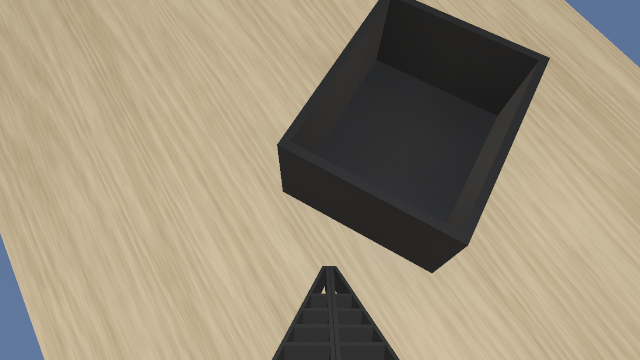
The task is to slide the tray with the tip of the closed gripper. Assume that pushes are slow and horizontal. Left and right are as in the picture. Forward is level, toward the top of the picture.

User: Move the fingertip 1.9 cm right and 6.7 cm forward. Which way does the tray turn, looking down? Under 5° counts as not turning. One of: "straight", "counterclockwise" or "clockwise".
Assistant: clockwise
